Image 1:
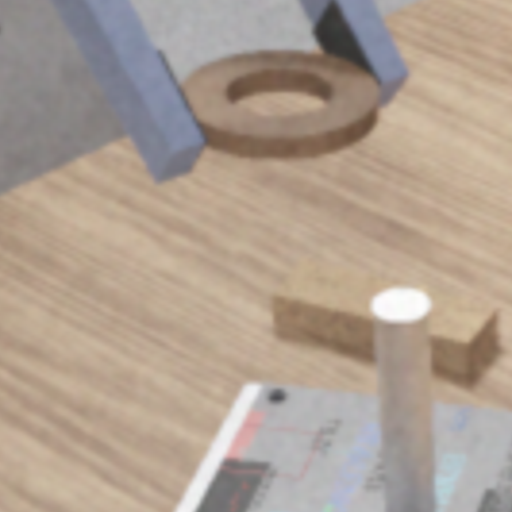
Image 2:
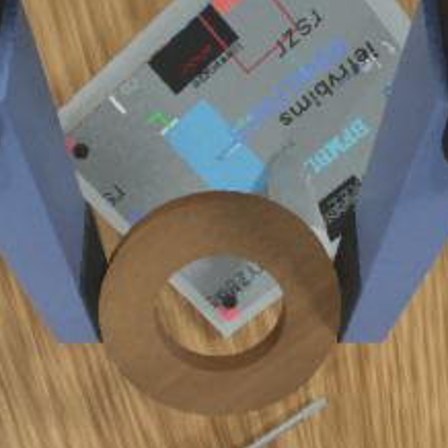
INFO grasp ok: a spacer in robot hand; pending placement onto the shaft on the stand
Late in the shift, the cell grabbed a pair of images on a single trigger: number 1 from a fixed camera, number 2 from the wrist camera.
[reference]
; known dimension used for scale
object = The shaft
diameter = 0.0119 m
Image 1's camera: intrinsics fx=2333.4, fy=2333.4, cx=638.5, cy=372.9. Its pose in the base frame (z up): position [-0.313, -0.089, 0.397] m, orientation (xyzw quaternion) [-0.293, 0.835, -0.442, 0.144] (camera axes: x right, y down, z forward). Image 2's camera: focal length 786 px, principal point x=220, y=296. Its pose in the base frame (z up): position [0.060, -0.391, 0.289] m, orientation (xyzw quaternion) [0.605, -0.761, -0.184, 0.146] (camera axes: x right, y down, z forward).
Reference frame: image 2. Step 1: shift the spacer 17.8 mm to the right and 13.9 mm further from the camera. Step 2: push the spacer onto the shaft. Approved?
No. Swing the spacer's rear end 3° to the left, pivoting on its leading end. Then make that move, and push it straight on.
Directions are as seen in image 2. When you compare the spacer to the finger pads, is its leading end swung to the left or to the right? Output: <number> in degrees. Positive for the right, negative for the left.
-3
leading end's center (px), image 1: x=280, y=115
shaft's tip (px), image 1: x=401, y=304
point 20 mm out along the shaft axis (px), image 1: x=397, y=225
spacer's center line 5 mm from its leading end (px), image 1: x=279, y=93
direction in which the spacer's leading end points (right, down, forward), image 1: [-0.05, 0.84, 0.54]
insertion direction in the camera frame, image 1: [-0.02, 0.82, 0.57]
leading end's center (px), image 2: x=219, y=301
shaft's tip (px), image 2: x=304, y=249
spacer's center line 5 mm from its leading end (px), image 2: x=220, y=315
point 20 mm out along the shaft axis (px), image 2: x=313, y=288
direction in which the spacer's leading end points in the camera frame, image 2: [-0.05, -0.45, 0.89]
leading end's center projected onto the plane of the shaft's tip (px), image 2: x=219, y=203
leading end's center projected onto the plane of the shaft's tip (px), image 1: x=295, y=312
